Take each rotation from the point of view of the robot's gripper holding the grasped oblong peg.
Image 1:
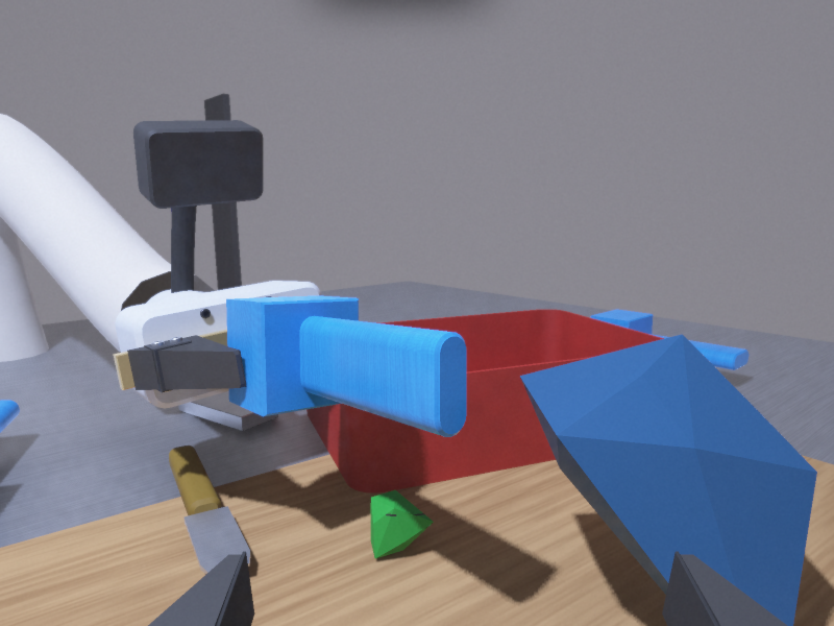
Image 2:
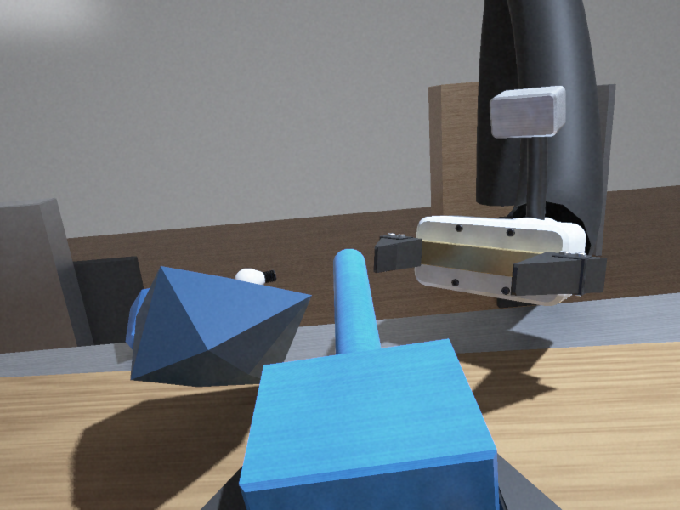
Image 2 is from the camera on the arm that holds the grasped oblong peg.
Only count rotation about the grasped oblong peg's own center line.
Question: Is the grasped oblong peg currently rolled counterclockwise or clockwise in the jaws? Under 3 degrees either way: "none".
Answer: counterclockwise
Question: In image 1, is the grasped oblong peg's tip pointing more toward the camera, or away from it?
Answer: toward
